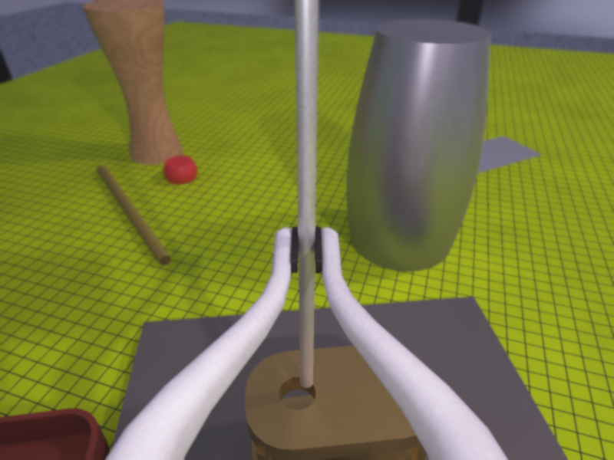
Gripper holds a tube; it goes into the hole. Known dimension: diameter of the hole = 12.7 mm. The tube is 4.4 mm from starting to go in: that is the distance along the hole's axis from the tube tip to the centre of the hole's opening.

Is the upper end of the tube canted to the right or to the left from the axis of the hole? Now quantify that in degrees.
0°
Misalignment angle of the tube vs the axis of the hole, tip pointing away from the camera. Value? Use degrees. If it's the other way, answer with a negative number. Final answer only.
0
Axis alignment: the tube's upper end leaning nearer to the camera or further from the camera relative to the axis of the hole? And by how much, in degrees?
0°
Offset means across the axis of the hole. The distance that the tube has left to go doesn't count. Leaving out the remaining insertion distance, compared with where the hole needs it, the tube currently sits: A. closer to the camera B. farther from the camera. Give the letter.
B
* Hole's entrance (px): (297, 393)
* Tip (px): (306, 382)
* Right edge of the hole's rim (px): (315, 392)
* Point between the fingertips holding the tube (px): (306, 232)
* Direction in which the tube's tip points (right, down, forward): [0.00, 0.81, 0.58]
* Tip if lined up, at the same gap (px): (297, 385)
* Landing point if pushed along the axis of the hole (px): (306, 389)
